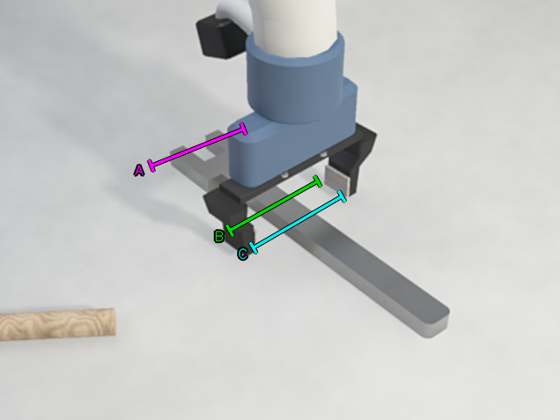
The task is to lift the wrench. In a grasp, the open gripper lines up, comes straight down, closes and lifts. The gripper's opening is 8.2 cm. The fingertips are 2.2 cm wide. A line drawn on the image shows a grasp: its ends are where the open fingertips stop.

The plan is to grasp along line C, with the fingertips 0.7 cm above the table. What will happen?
It's held firmly, and lifts cleanly.
